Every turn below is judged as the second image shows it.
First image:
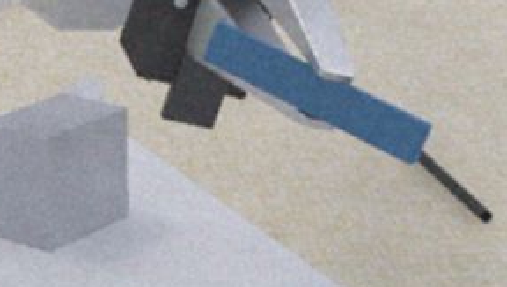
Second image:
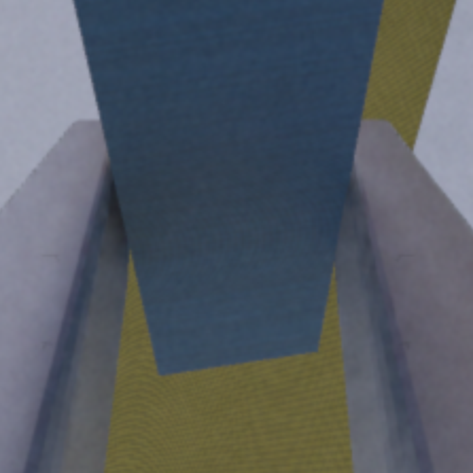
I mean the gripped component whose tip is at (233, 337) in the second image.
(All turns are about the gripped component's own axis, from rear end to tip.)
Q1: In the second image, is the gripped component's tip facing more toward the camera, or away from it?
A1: Away
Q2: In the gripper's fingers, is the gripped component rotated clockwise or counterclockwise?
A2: Counterclockwise
